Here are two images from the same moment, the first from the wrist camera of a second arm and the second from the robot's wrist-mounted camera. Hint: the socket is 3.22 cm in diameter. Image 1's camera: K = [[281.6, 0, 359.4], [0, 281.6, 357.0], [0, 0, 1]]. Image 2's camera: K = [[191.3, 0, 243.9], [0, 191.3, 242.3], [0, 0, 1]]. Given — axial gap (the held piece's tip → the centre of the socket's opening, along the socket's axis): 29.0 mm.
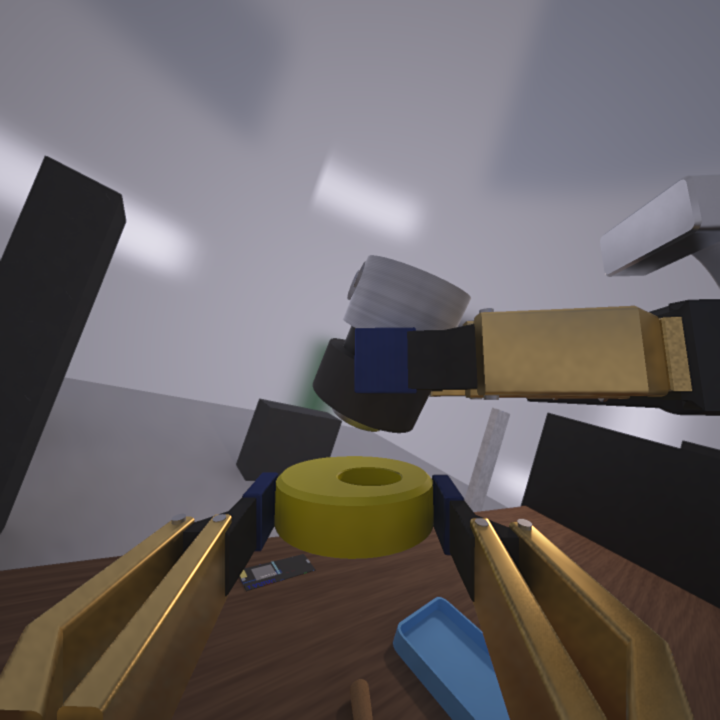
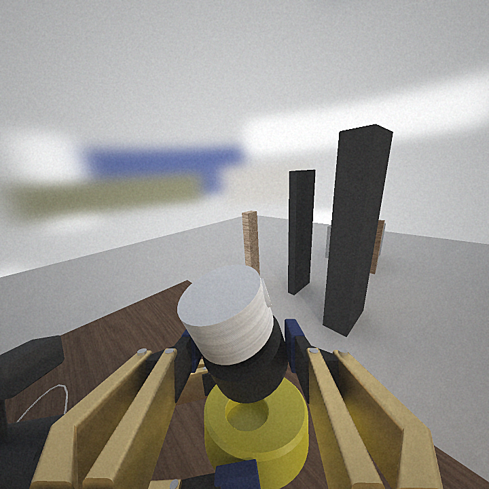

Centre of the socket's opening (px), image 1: [369, 475]
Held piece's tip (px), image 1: [357, 415]
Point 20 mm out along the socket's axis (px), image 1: [369, 434]
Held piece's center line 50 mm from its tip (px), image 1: [395, 330]
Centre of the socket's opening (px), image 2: [246, 409]
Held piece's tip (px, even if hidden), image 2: [253, 365]
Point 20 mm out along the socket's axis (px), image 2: [246, 382]
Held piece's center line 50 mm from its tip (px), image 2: [233, 320]
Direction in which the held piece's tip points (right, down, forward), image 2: [0.30, 0.86, 0.41]
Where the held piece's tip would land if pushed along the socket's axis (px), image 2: [254, 401]
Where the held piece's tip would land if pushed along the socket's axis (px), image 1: [357, 472]

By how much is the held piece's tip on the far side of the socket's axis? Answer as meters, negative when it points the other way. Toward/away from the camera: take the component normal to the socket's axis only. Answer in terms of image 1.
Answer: 0.0062

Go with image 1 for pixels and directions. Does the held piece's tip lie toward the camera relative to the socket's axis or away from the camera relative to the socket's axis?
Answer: Away

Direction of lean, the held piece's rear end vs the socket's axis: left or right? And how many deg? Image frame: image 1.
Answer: Right, 22°

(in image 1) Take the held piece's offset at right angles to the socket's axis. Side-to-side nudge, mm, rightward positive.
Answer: 6.3 mm

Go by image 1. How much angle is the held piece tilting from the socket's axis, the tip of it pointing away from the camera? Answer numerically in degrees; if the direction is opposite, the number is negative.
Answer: 19
